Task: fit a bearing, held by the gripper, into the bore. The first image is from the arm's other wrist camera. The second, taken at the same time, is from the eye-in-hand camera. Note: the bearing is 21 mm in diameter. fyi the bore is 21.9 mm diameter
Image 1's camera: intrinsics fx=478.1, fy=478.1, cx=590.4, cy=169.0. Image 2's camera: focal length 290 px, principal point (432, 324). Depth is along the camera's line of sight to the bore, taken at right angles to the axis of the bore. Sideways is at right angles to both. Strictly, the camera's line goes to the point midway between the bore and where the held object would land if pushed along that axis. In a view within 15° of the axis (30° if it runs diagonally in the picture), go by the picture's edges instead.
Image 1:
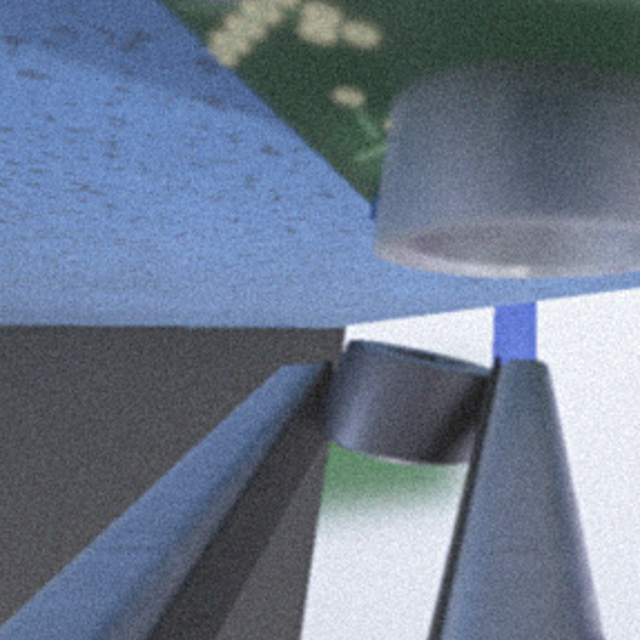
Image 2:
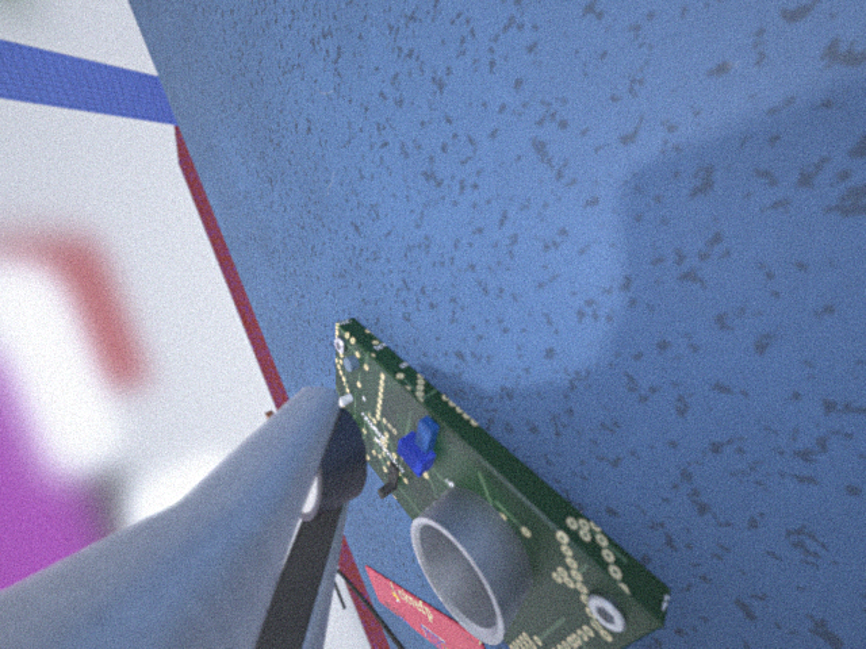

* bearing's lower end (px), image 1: (427, 357)
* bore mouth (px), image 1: (538, 256)
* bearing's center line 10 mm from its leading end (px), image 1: (401, 436)
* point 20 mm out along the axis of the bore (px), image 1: (535, 536)
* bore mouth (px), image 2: (450, 577)
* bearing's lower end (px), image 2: (341, 450)
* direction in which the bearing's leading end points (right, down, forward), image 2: [0.67, -0.02, 0.74]
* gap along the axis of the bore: 8 mm
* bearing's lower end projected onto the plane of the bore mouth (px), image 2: (370, 433)
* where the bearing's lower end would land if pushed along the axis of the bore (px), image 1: (432, 297)
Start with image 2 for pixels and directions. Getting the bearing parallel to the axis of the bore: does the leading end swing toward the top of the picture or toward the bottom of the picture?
up
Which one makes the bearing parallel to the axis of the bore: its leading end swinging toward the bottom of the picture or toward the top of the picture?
up
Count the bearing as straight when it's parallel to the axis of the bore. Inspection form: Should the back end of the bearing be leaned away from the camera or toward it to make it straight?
The back end should be leaned 13° away from the camera.
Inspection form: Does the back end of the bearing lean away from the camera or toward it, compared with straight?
The back end leans 13° toward the camera.
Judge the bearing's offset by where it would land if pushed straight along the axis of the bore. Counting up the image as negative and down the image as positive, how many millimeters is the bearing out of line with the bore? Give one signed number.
-35 mm
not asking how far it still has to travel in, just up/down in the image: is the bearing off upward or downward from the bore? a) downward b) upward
b
